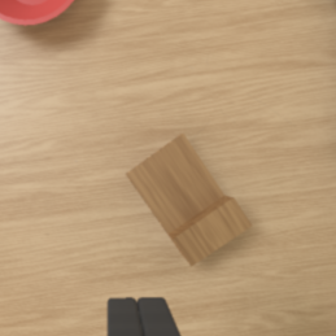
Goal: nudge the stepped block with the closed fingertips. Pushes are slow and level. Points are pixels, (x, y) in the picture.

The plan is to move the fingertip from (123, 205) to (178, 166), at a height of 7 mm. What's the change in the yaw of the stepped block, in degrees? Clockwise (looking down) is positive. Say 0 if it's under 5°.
48
